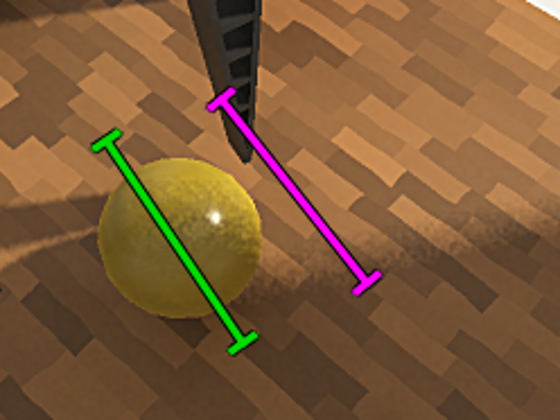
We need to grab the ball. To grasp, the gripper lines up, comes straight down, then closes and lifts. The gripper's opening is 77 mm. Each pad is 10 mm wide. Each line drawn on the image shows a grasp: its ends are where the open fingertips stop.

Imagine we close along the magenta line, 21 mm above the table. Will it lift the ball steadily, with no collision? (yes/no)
no
